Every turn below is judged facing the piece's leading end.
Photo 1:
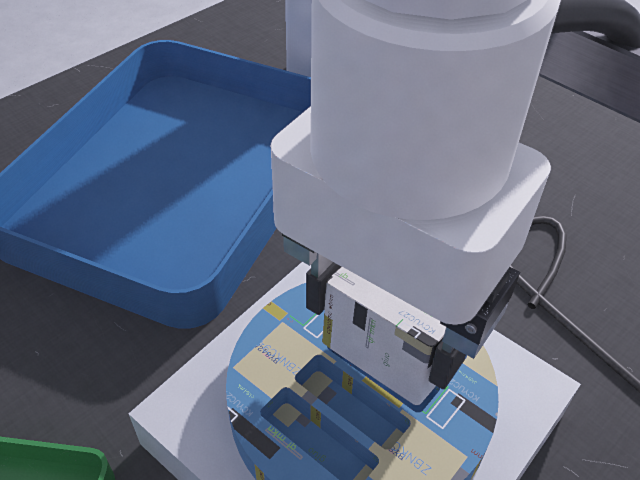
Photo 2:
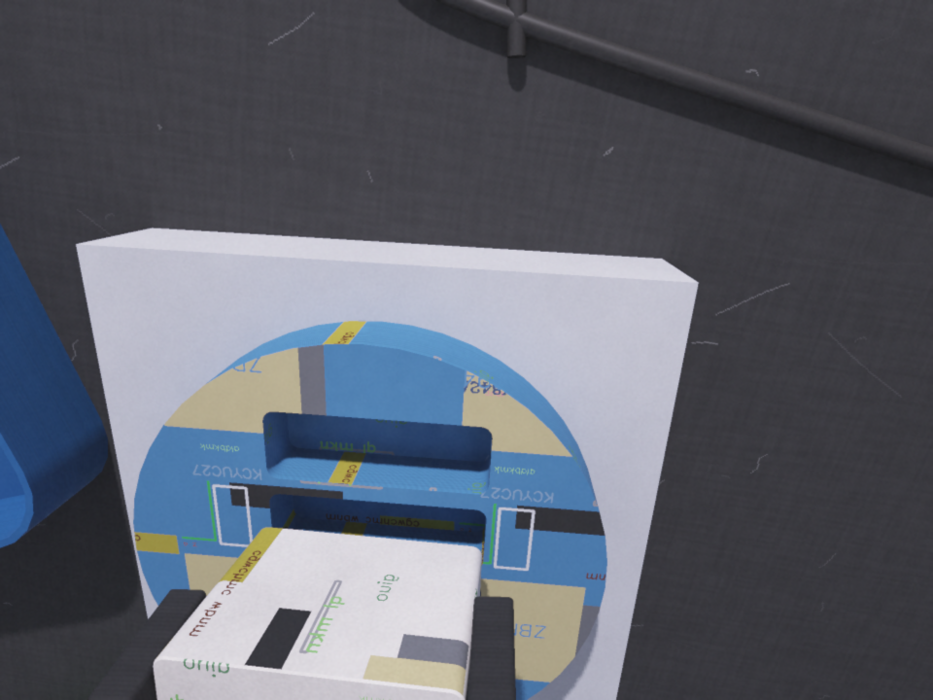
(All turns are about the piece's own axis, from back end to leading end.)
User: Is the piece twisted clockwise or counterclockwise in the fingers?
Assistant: counterclockwise
